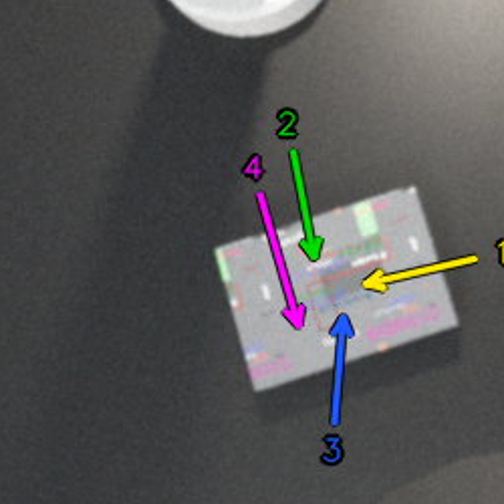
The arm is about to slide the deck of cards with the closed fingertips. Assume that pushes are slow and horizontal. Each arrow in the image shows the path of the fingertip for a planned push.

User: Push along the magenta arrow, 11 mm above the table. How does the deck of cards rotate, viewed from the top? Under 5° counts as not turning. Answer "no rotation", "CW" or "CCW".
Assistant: CCW
